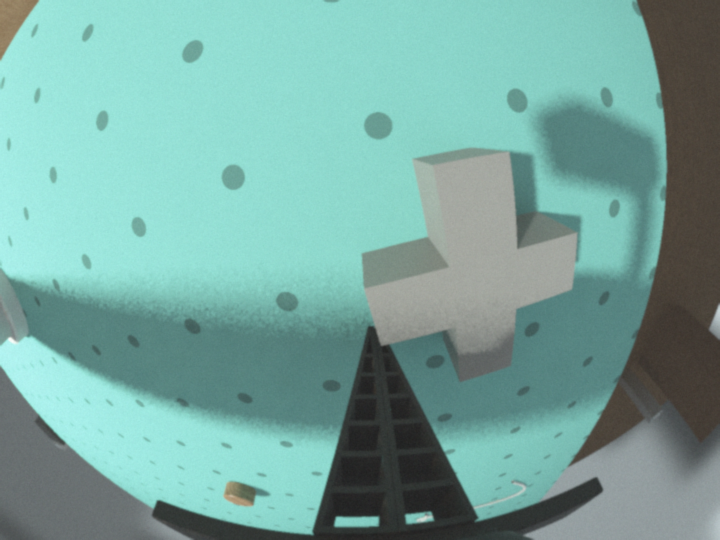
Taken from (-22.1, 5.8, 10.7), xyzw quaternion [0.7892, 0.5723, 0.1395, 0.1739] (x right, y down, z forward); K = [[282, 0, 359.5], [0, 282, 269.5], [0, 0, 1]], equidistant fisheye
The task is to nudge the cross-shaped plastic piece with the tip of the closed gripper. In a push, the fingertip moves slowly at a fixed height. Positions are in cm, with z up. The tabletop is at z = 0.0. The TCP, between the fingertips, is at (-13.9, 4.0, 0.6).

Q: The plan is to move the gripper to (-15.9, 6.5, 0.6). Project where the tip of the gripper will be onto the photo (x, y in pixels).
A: (417, 284)

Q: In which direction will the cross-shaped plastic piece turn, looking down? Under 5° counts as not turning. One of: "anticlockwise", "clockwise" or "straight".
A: clockwise

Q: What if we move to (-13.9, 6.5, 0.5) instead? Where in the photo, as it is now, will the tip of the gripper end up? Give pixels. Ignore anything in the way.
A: (426, 321)

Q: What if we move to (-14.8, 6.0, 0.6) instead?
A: (411, 309)

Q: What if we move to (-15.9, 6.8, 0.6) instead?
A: (423, 284)

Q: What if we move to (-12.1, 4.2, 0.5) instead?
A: (386, 361)
